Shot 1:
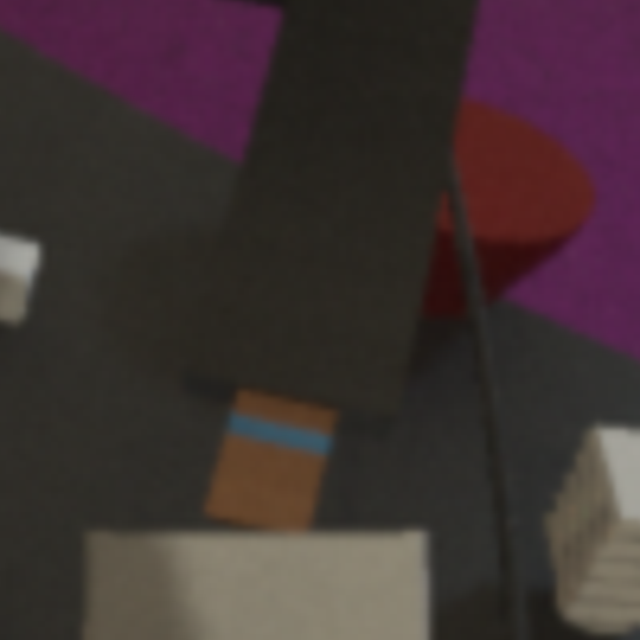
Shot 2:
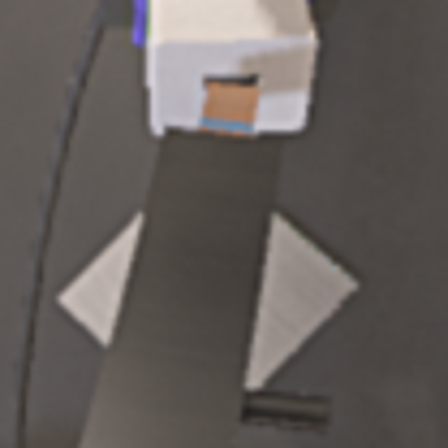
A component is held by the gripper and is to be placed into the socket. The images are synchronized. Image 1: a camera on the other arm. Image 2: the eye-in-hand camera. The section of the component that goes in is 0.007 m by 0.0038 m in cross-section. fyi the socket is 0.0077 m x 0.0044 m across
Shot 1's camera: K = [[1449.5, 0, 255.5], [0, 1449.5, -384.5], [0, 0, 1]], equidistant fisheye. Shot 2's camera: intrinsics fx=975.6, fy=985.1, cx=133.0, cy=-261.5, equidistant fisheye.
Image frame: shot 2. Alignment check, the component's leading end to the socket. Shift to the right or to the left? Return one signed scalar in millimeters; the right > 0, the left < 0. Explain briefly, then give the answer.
Tip at (234, 93), socket at (232, 88)
Gap along the axis ≈ 0.9 mm
Pushed straight in, it lands at (233, 89)
Its miss has a component of 1.1 px to the right
Scale that way ≈ 7.46 px/mm
Offset = 1.1 / 7.46 = 0.1 mm
=> -0.1

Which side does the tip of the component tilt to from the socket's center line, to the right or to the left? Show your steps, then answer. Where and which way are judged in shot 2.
Tip at (234, 93)
30 mm back along its center line: (195, 289)
If it were straight, that would be at (260, 279)
The difference has a component of 66.6 px to the left
At about 8.9 px/mm, that's 66.6 / 8.9 = 7.5 mm
Its back end leans asin(7.5 / 30) = 14° that way, so its tip points to the right
=> Right

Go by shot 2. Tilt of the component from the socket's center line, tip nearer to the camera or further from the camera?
Nearer

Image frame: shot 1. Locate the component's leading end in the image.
(254, 529)

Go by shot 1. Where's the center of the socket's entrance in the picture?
(256, 541)

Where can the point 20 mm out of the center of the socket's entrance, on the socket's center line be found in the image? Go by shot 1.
(256, 271)

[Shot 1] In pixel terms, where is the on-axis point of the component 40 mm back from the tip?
(373, 45)

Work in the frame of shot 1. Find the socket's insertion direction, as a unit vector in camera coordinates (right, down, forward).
[0.00, 0.77, -0.63]

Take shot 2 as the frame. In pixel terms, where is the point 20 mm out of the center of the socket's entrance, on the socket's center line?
(248, 205)

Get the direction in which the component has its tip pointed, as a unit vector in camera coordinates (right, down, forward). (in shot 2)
[0.21, -0.50, 0.84]

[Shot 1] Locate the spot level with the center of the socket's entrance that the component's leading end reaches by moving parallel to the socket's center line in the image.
(254, 541)

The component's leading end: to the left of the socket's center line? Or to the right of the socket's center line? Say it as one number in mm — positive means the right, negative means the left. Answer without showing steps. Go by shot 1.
-0.2
